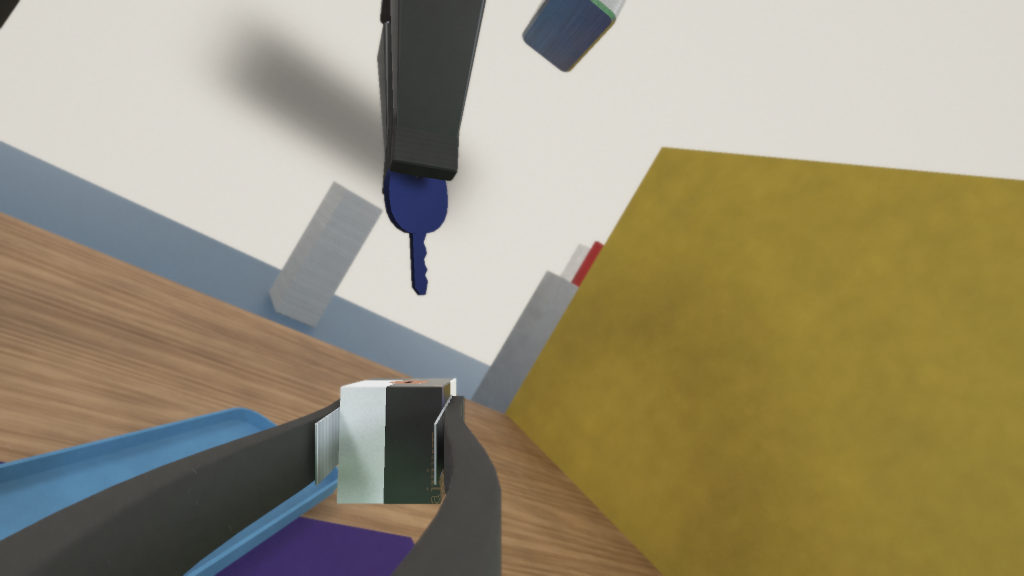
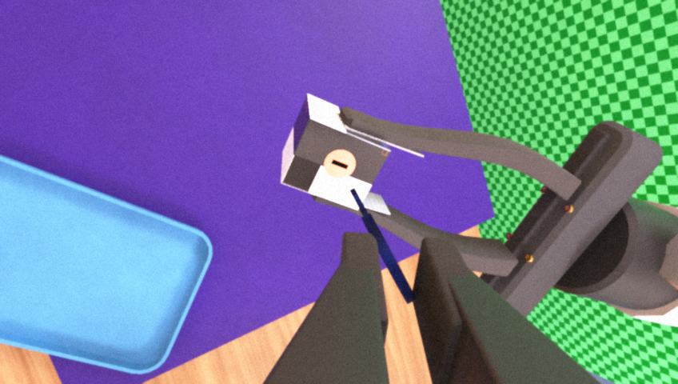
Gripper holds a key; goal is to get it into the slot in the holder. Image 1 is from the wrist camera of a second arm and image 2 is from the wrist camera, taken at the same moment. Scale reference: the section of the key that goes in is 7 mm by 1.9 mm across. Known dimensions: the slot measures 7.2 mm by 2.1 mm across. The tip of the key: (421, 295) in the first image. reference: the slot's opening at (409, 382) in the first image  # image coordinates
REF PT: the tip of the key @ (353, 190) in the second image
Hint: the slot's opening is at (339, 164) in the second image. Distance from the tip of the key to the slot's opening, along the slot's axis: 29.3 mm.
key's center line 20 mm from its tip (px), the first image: (419, 236)
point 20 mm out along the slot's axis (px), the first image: (410, 322)
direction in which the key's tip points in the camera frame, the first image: [0.03, 0.99, 0.10]
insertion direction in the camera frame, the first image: [0.00, 1.00, -0.10]
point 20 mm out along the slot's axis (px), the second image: (345, 187)
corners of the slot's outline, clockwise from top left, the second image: (333, 159), (348, 165), (346, 169), (330, 163)
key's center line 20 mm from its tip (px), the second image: (372, 227)
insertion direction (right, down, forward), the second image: [-0.10, -0.48, 0.87]
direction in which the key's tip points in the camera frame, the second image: [-0.27, -0.56, 0.79]
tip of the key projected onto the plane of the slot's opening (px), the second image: (343, 156)
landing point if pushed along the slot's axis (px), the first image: (420, 382)

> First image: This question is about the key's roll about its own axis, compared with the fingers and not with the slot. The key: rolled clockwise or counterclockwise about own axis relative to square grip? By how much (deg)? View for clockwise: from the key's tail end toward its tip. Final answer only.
28° counterclockwise

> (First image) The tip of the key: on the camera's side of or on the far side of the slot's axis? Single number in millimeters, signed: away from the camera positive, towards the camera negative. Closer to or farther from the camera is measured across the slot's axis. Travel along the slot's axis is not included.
-0.7

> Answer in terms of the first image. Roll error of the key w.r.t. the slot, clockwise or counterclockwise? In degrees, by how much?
40° clockwise

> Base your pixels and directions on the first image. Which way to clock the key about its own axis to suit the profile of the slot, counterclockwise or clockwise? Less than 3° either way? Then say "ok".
counterclockwise

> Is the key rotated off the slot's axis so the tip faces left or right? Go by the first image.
right

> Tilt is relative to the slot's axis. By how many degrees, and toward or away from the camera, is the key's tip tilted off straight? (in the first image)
11 degrees, away from the camera.

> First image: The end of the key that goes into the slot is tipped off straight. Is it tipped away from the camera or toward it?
away

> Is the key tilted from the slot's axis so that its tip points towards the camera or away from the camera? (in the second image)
towards
